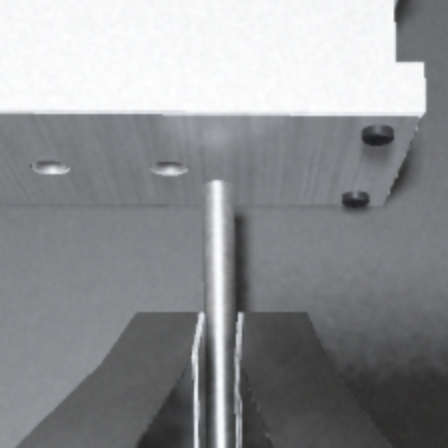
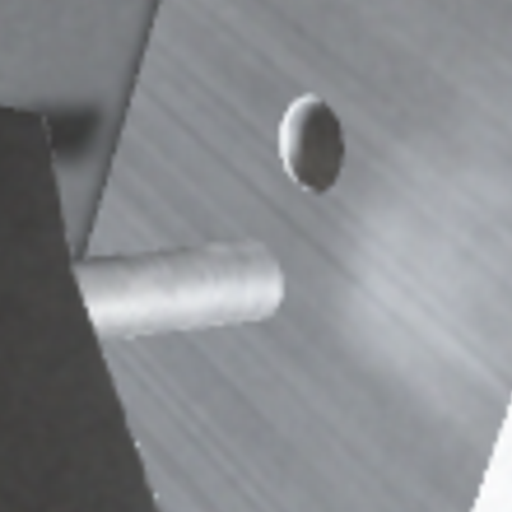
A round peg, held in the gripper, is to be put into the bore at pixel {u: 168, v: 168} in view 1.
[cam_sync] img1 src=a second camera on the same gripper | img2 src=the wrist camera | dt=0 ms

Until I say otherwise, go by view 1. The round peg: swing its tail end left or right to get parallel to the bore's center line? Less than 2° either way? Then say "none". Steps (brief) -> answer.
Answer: Leading end at [218, 186]
30 mm back along its center line: [221, 389]
If it were straight, that would be at [217, 390]
The difference has a component of 3.9 px right
At about 7.02 px/mm, that's 3.9 / 7.02 = 0.6 mm
Its tail end leans asin(0.6 / 30) = 1° that way, so its leading end points left
=> none
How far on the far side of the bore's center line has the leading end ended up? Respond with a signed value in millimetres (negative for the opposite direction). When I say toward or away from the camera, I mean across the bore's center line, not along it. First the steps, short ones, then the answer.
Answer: View 1: leading end at [218, 186], bore at [168, 168]
View 2: leading end at [256, 279], bore at [311, 144]
Let g be the gap along the axis, d the offset away from view 1's camera, and s the offset to the right in view 1
s ≈ 7.3 mm
In view 1 it looks 2.4 mm out along the axis: 0.94 g + 0.34 d - 0.01 s = 2.4
In view 2 it looks 7.7 mm across the axis (down is positive): -0.57 d + 0.82 s = 7.7
Solving: g = 3.7 mm, d = -3.0 mm
=> -3.0
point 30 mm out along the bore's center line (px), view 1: [166, 367]
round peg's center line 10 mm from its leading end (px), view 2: [121, 295]
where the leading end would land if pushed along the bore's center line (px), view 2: [303, 275]
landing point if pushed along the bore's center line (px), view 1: [218, 162]
